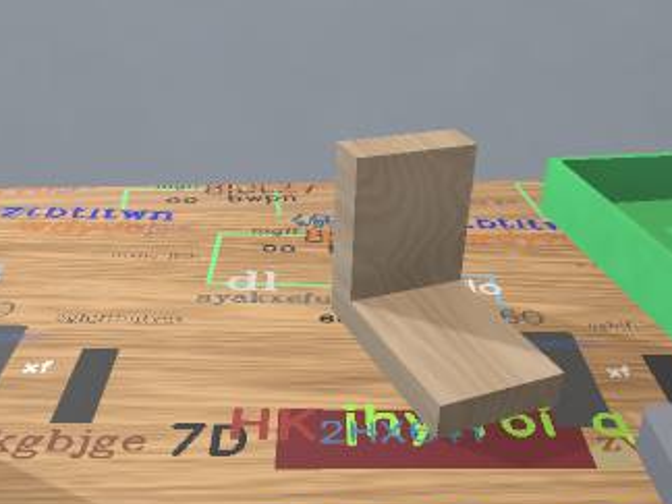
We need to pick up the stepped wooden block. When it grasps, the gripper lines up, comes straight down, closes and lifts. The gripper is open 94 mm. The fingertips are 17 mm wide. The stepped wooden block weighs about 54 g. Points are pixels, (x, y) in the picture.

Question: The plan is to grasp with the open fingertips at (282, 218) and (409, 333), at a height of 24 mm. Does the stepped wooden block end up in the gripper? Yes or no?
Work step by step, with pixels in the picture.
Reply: Way in: clear.
The fingers overlap it by 44 mm from their tips.
Width at the pads: 16 mm
Once gripped, the pads press on it head-on.
Weight: about 54 g
Center of mass: (421, 280), 28 mm horizontally from the middle of where it's gripped
The pads can hold that.
Answer: Yes
